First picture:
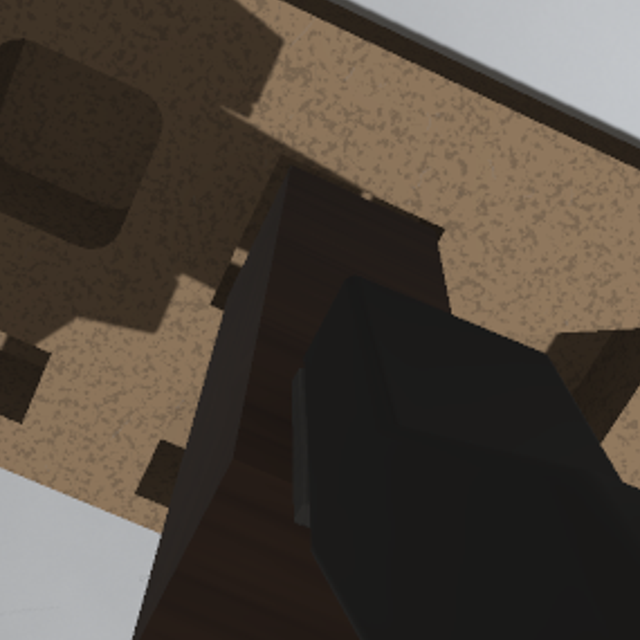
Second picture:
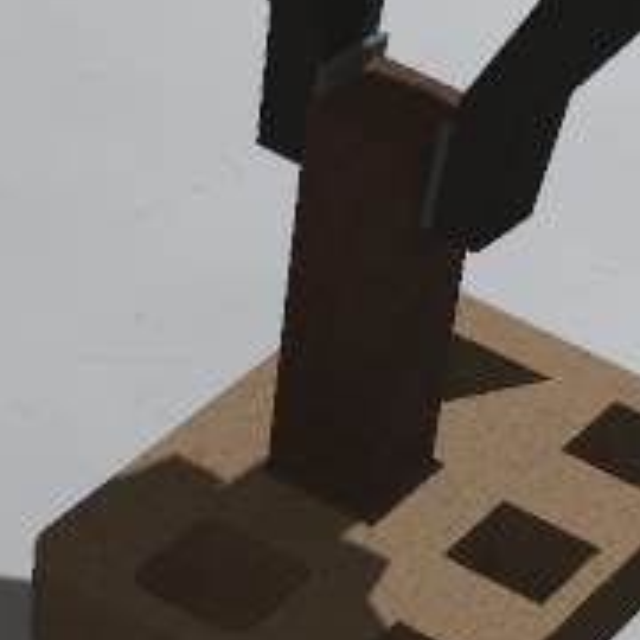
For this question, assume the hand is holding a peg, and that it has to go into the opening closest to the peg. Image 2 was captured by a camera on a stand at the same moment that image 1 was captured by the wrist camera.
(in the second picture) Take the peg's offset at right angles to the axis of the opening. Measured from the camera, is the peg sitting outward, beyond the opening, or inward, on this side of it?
Outward

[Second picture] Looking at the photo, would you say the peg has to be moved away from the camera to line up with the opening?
No
